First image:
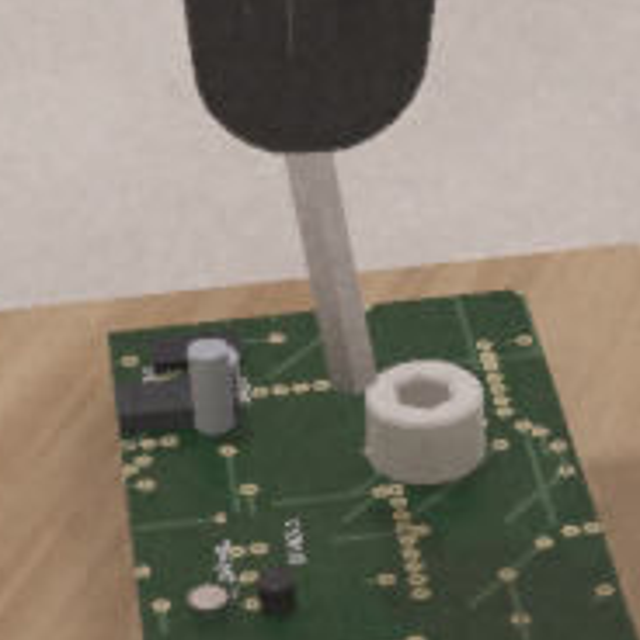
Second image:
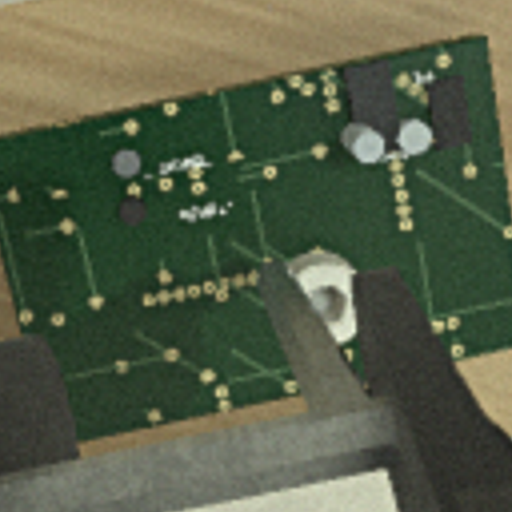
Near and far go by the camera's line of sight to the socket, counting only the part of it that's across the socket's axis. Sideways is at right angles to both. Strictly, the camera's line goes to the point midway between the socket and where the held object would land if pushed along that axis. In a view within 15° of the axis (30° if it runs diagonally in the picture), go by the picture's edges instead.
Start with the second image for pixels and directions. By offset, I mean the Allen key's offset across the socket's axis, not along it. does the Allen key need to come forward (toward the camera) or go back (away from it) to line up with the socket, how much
back, 7.8 mm
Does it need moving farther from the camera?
Yes.
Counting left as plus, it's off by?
3.7 mm
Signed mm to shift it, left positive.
-3.7 mm
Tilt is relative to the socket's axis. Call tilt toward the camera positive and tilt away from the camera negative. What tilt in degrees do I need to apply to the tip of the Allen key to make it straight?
+6.7°
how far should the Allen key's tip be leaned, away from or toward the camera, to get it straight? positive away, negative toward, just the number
-6.7°
